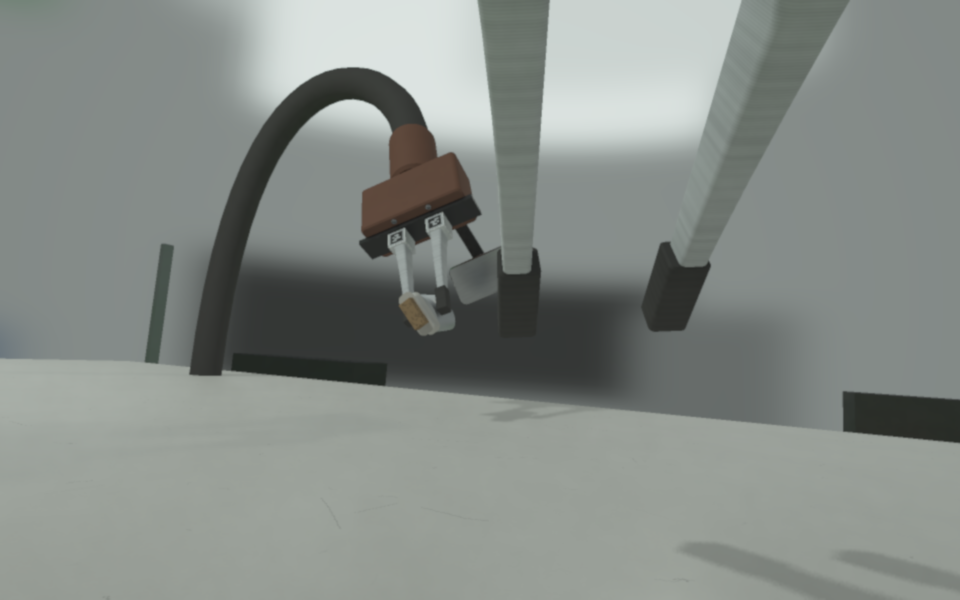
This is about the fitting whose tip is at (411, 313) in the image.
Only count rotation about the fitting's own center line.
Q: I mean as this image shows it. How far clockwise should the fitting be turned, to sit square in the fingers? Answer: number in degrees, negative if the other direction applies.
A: 16

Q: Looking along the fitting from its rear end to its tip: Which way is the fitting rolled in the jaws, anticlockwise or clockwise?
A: clockwise

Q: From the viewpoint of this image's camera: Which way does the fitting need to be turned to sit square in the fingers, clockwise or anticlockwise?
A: clockwise

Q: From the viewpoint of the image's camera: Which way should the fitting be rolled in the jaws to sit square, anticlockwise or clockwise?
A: clockwise
